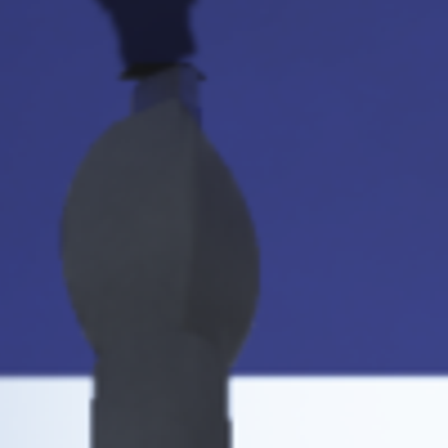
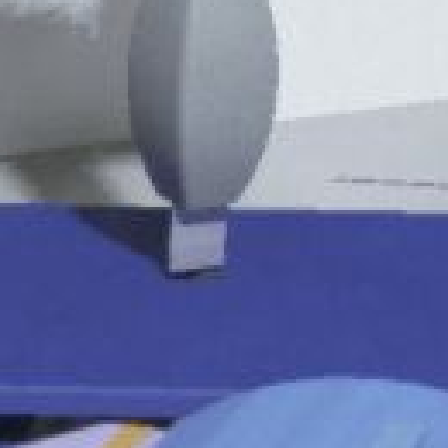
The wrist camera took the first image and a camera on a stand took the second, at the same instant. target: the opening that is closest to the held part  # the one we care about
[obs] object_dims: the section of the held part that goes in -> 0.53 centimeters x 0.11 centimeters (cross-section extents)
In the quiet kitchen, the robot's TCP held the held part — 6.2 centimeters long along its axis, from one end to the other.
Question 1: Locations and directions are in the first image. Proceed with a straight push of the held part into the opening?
No. Roll the held part 29° clockwise, as seen from its rear end. Then push it straight in.
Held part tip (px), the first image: (161, 79)
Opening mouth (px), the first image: (161, 71)
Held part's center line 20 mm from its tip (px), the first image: (161, 289)
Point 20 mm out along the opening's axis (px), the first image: (160, 281)
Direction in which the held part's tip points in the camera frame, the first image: [0.00, -0.65, 0.76]
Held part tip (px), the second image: (193, 266)
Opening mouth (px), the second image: (193, 275)
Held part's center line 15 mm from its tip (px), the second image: (201, 93)
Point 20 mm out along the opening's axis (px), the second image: (204, 44)
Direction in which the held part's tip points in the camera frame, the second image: [0.00, 0.95, 0.31]
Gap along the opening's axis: 0.8 mm
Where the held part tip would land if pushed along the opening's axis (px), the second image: (193, 275)
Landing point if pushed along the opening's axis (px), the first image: (161, 71)

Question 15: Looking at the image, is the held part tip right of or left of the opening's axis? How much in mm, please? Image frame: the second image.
0.1 mm left

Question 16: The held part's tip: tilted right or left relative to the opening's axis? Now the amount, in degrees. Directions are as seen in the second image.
0°

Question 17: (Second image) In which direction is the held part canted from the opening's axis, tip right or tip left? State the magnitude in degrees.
0°
